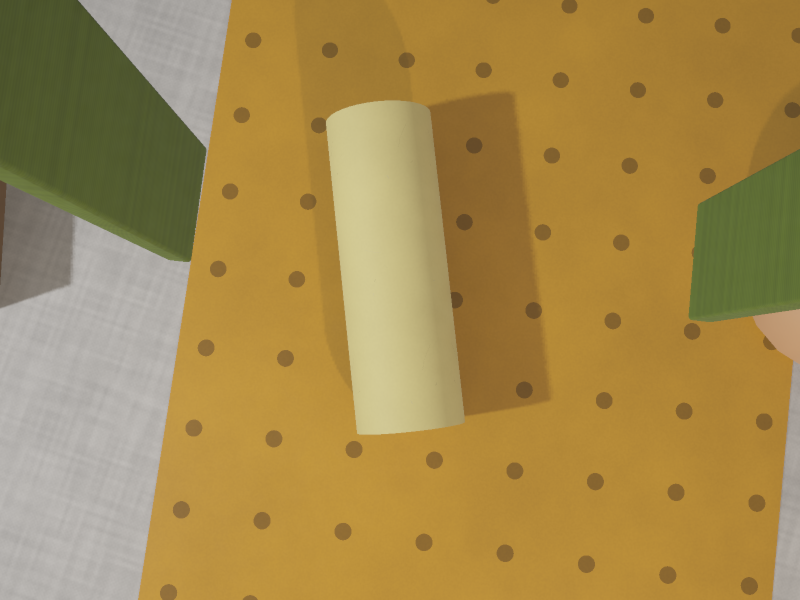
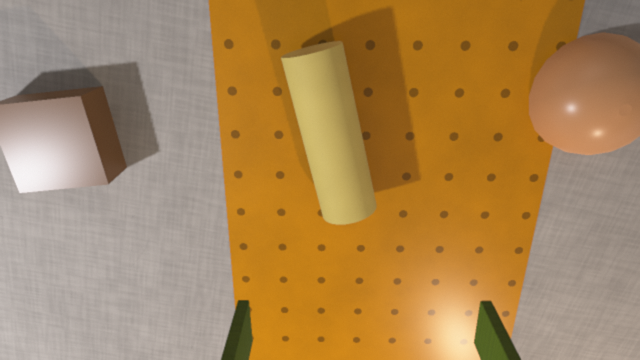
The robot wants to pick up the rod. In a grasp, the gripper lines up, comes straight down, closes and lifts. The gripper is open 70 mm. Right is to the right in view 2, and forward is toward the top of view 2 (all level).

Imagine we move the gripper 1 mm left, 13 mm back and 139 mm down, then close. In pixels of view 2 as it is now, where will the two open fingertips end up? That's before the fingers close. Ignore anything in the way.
[287, 182] and [403, 181]

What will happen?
It slips out of the fingers as they lift.
